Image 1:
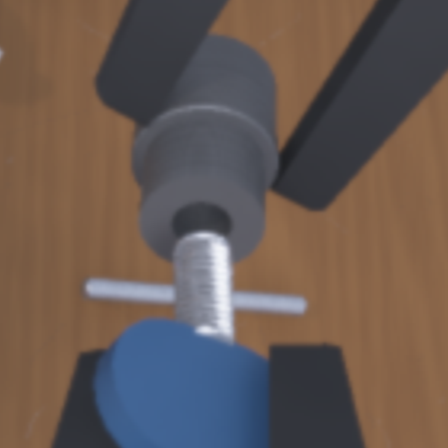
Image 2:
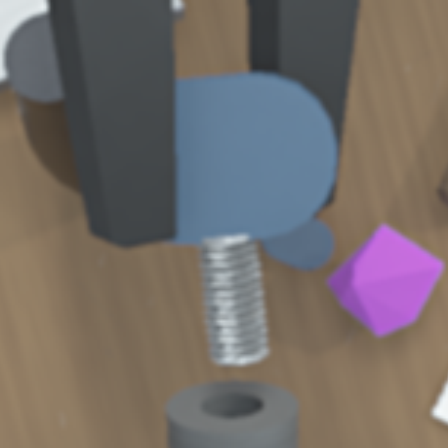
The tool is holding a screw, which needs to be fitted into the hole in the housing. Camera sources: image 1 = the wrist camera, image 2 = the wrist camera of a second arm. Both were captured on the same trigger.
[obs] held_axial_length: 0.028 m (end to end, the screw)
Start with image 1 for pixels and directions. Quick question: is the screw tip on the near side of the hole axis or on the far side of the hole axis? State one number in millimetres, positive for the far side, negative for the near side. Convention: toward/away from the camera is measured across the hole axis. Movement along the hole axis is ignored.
-2.1

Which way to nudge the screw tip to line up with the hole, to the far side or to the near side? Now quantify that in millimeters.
far side, 2.1 mm

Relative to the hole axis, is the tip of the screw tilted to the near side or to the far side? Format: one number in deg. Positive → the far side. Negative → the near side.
-4

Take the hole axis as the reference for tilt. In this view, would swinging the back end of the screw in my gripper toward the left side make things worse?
No

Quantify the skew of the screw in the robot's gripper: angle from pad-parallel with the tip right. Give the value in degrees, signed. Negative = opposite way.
-2
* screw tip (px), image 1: [202, 250]
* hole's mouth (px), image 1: [201, 224]
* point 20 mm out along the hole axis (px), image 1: [196, 365]
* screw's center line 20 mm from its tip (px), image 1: [206, 411]
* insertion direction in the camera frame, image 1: [0.00, -0.69, 0.73]
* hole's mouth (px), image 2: [232, 405]
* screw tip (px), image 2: [239, 355]
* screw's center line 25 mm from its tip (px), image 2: [213, 105]
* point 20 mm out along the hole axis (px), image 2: [227, 216]
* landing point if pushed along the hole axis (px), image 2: [240, 412]
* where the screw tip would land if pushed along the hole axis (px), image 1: [203, 210]

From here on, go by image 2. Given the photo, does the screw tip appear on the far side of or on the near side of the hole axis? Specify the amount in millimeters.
near side, 1.9 mm

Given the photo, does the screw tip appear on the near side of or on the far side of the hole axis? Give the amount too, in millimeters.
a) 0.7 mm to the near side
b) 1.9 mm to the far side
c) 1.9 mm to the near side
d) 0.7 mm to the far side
c
